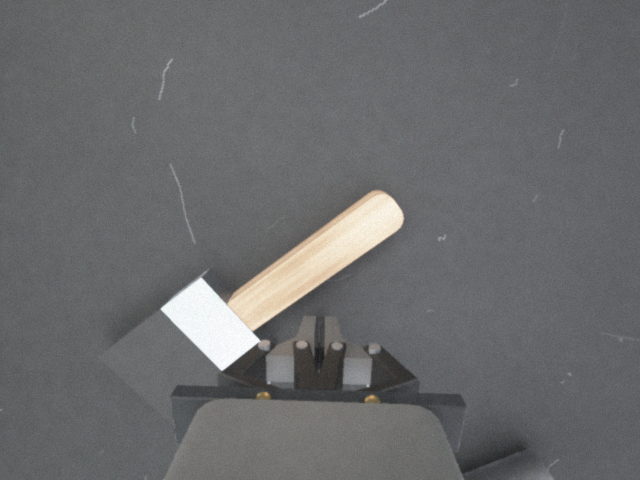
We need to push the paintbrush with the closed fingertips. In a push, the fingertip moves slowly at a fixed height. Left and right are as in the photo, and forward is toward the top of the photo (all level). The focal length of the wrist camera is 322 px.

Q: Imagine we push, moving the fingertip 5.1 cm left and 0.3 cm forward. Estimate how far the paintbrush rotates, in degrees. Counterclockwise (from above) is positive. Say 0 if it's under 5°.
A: 0
